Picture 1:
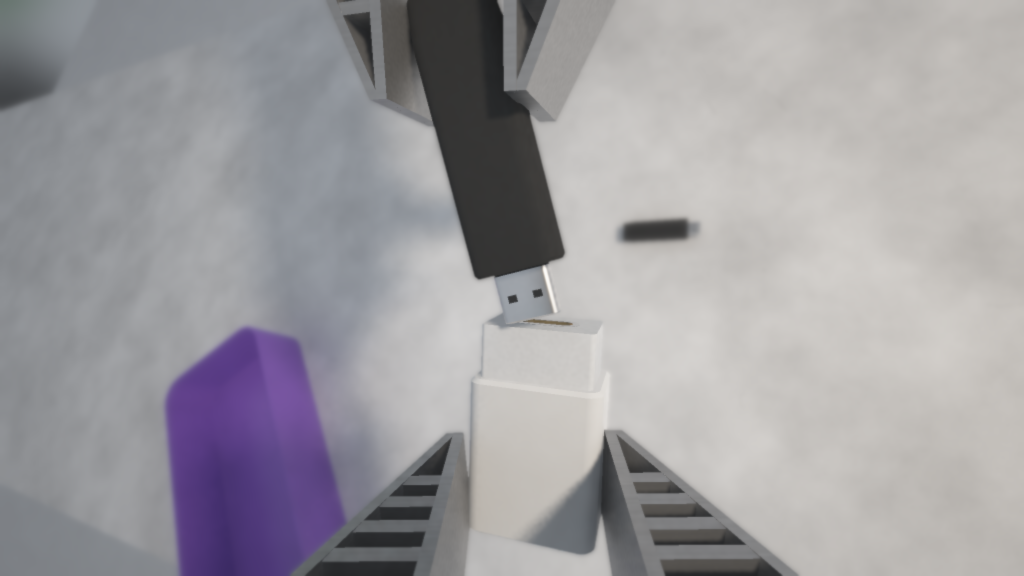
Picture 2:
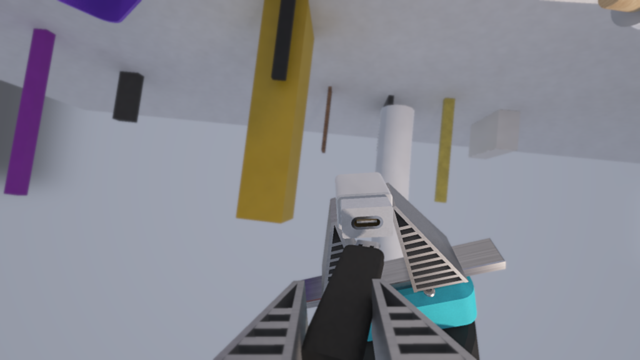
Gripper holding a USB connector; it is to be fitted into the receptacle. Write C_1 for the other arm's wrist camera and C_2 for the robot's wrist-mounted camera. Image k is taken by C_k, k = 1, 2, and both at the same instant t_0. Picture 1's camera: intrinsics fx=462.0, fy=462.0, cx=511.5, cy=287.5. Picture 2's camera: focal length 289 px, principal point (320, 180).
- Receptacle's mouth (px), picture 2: (367, 222)
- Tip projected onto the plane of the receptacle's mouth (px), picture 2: (367, 240)
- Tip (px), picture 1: (533, 318)
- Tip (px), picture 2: (367, 243)
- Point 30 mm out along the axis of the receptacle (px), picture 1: (553, 118)
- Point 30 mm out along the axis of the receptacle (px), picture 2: (382, 283)
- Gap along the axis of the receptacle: 1.8 mm
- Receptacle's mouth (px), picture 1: (544, 322)
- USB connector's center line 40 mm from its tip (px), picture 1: (458, 30)
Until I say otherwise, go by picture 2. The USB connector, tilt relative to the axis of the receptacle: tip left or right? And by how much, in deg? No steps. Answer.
Right, 17°
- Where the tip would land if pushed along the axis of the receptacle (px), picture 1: (533, 330)
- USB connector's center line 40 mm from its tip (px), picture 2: (333, 346)
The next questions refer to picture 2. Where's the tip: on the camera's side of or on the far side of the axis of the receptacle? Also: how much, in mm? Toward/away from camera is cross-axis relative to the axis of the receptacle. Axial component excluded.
Far side, 6.6 mm
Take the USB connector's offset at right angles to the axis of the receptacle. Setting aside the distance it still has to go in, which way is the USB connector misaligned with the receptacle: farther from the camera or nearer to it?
Farther
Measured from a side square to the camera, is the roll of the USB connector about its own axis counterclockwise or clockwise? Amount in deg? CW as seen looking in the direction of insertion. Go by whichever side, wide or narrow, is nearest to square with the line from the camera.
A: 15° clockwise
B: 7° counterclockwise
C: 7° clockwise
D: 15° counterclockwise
D
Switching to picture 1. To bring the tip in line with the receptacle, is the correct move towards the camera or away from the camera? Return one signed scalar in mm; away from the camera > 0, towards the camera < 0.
6.6
